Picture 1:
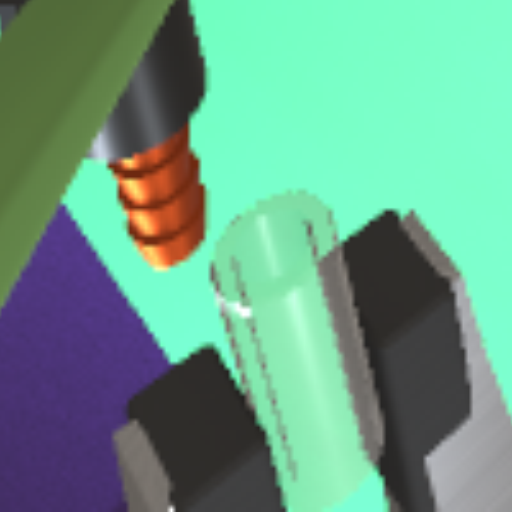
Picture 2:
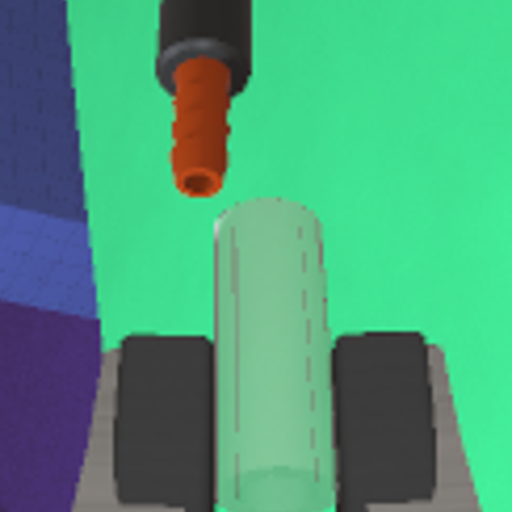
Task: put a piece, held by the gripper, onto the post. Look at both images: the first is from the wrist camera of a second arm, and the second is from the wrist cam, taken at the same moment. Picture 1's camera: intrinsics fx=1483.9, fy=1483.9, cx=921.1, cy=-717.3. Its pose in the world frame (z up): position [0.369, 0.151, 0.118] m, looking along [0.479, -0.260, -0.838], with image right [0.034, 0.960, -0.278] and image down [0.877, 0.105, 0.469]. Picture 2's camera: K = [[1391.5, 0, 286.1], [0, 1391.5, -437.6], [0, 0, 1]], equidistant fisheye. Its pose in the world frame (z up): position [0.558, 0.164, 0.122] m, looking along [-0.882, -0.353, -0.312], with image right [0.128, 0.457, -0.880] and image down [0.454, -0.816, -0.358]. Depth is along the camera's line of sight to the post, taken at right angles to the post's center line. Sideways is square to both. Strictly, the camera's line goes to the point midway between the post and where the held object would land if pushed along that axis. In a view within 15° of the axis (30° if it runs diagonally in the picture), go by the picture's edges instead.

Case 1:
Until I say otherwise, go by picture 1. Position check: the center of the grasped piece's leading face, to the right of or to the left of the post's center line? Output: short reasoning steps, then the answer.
Leading end at [272, 244], post at [175, 240]
Gap along the axis ≈ 5.8 mm
Pushed straight on, it lands at [259, 192]
Its miss has a component of 95.8 px to the right
Scale that way ≈ 15.99 px/mm
Offset = 95.8 / 15.99 = 6.0 mm
Answer: right

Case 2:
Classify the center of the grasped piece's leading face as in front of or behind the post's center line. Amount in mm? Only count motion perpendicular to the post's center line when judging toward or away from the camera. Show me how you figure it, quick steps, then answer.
Picture 1: leading end at [272, 244], post at [175, 240]
Picture 2: leading end at [267, 228], post at [198, 183]
Let g be the gap along the axis, d the offset away from picture 1's camera, and s the offset to the right in picture 1
s ≈ 6.0 mm
In picture 1 it looks 3.6 mm out along the axis: 0.66 g - 0.75 d + 0.02 s = 3.6
In picture 2 it looks 3.7 mm out along the axis: 0.76 g + 0.62 d - 0.18 s = 3.7
Solving: g = 5.9 mm, d = 0.5 mm
Answer: behind, 0.5 mm

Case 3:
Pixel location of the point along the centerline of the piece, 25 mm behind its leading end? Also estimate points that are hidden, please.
[325, 444]

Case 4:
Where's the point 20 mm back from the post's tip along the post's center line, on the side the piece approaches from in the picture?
[222, 414]

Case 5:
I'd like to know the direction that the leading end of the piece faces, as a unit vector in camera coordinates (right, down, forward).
[-0.01, -0.92, -0.38]

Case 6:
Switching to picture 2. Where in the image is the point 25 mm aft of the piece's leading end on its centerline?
[277, 482]

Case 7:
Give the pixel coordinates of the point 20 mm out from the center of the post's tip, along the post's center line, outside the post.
[192, 369]

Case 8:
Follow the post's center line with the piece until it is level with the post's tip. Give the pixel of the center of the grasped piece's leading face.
[266, 177]

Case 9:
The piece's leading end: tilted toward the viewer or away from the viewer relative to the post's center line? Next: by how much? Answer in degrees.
0°

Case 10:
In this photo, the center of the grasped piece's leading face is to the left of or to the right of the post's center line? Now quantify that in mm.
right, 5.9 mm

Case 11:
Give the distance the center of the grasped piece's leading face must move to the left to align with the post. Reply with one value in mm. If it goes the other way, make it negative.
+5.9
